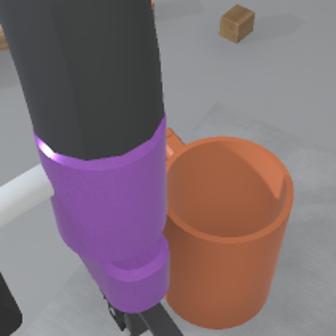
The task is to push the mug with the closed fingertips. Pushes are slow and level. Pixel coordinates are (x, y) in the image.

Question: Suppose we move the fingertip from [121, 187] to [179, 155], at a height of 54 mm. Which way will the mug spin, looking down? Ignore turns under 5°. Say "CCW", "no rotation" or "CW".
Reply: CW

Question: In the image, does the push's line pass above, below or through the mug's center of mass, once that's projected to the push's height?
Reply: Above it

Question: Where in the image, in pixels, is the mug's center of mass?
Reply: [212, 234]

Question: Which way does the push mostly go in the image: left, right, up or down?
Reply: right
